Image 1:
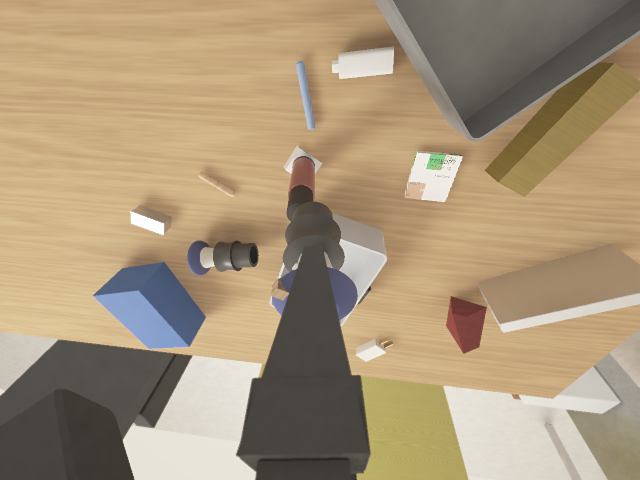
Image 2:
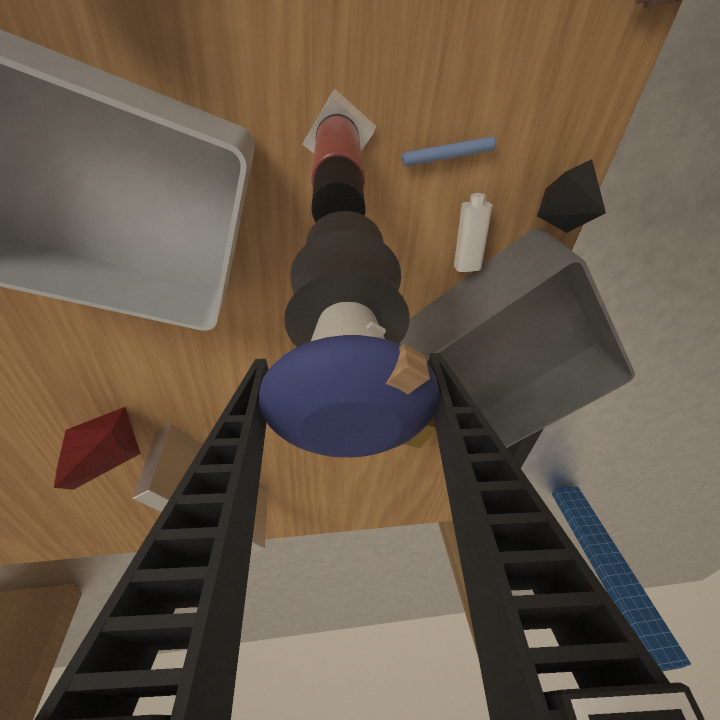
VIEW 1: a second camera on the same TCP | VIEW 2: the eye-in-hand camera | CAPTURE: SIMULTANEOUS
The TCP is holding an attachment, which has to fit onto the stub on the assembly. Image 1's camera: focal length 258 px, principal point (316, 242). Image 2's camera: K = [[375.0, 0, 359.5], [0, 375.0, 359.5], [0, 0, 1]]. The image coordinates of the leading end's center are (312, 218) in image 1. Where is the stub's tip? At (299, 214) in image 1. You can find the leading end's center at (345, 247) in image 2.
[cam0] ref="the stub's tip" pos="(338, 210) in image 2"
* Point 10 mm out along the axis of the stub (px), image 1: (299, 221)
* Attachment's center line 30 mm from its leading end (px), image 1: (313, 244)
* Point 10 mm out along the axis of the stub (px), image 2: (338, 222)
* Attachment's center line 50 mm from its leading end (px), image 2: (347, 337)
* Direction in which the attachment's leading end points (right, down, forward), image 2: [-0.04, -0.74, 0.67]
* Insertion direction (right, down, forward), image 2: [-0.05, -0.72, 0.69]
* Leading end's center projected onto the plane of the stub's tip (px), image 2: (344, 235)
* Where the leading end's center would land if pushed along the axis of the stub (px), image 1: (312, 211)

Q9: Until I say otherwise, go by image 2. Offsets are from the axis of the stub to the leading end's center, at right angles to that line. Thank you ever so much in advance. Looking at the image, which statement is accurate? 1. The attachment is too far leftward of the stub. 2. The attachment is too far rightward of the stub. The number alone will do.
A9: 2

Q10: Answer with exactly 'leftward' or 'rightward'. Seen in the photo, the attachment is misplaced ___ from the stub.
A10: rightward

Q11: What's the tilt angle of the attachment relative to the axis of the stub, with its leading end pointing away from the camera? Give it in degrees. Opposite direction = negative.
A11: -2

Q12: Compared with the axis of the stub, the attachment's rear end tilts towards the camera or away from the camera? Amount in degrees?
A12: Away, 2 degrees

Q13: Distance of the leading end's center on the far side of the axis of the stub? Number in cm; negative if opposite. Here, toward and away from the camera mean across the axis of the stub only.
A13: +1.06
